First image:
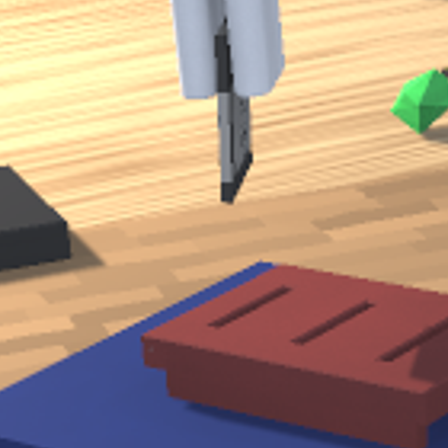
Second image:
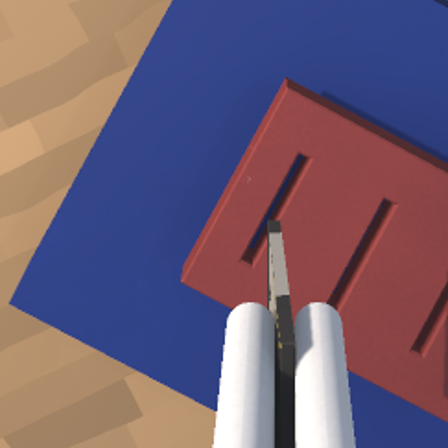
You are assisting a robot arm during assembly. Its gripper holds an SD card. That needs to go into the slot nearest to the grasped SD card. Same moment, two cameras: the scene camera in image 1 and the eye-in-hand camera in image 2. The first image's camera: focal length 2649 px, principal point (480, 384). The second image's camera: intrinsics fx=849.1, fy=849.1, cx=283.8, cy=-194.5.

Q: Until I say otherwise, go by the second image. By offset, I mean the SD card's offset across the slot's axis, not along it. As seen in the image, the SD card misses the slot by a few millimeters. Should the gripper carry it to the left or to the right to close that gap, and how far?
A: To the right, 1 mm

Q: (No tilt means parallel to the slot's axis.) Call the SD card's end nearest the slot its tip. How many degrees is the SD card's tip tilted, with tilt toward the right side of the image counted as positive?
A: -2°

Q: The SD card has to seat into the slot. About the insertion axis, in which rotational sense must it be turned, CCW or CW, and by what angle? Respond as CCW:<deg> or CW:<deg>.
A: CW:29

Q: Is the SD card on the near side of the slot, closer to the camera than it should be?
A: No

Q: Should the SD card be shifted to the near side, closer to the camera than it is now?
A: Yes

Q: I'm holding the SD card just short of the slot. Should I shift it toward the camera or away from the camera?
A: I should shift it toward the camera.
